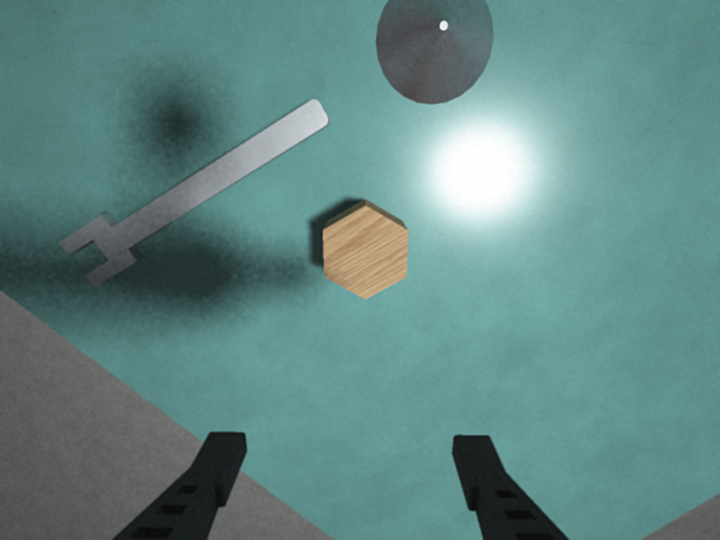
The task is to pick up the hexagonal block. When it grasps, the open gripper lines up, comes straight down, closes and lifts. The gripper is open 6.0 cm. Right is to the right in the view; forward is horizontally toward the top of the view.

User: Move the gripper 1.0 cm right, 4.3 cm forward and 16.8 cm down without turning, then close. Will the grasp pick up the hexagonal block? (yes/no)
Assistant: no

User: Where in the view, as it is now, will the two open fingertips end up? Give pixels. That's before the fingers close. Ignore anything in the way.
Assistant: (329, 212) and (416, 213)

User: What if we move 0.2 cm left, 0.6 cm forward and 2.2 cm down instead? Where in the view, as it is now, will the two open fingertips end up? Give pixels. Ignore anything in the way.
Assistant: (257, 380) and (431, 382)

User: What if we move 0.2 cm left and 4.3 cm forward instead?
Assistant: (222, 303) and (454, 306)
